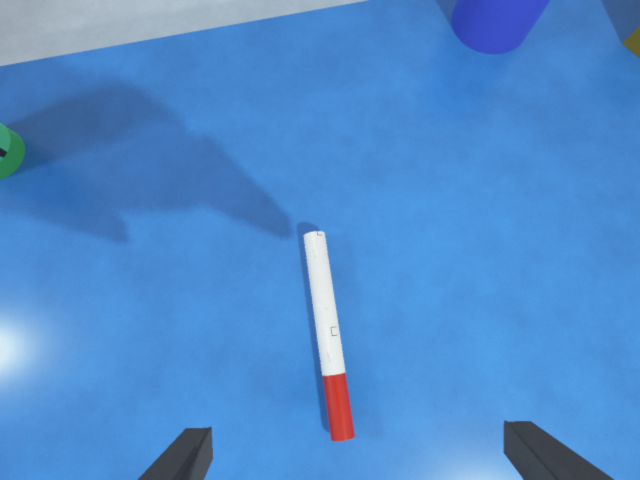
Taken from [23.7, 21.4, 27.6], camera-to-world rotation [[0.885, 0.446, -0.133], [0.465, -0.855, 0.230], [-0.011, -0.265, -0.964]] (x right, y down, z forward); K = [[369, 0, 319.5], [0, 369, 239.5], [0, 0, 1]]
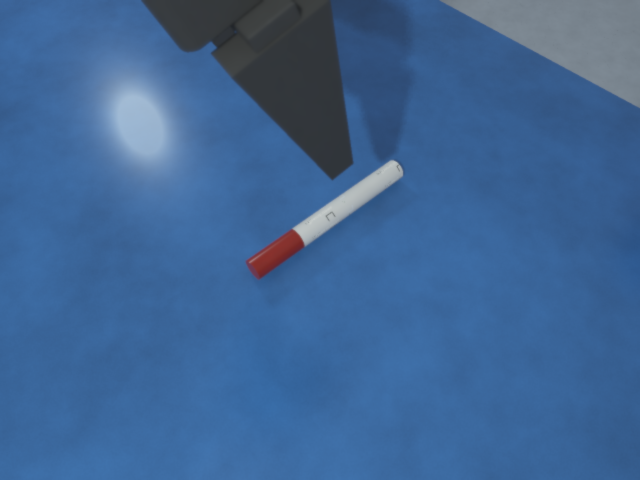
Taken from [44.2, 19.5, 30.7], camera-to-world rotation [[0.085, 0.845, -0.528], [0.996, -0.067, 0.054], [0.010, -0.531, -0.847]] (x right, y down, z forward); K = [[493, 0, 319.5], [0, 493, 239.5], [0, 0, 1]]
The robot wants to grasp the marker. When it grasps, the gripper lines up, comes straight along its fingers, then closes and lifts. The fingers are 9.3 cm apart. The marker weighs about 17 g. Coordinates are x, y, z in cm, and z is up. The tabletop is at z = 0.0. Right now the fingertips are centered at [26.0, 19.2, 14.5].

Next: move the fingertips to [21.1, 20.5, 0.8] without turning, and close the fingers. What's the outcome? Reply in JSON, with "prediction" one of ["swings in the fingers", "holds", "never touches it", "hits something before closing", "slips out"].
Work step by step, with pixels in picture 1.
Open fingertips: [219, 336] and [351, 333]
Their height above the table: 0.8 cm
Way in: clear.
The fingers overlap it by 1.0 cm from their tips.
Width at the pads: 1.5 cm
Once gripped, the pads press on it about 5° from head-on.
Weight: about 17 g
Center of mass: [327, 329]
The pads can hold that.
Answer: {"prediction": "holds"}
